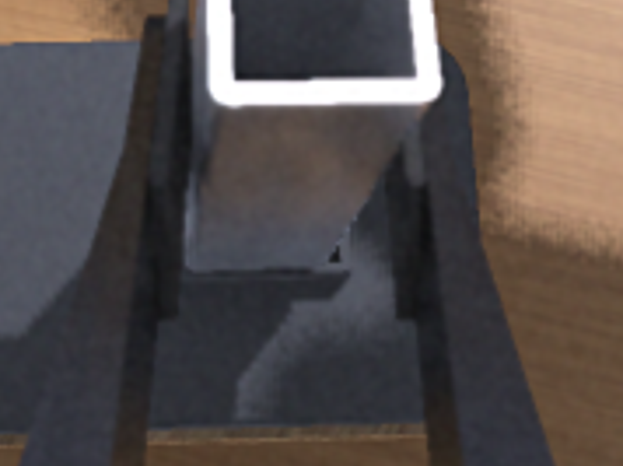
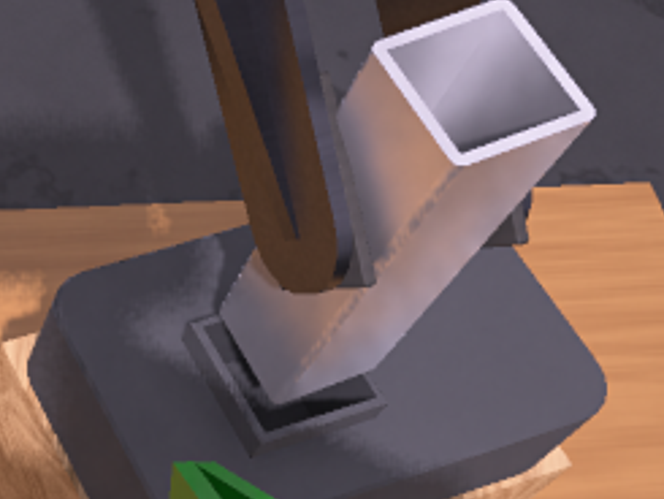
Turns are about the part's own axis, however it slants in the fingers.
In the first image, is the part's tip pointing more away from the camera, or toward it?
away
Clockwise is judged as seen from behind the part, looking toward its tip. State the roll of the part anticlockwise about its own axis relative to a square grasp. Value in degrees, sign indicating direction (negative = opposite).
+2.9
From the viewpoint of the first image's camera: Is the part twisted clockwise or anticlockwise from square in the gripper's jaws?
anticlockwise
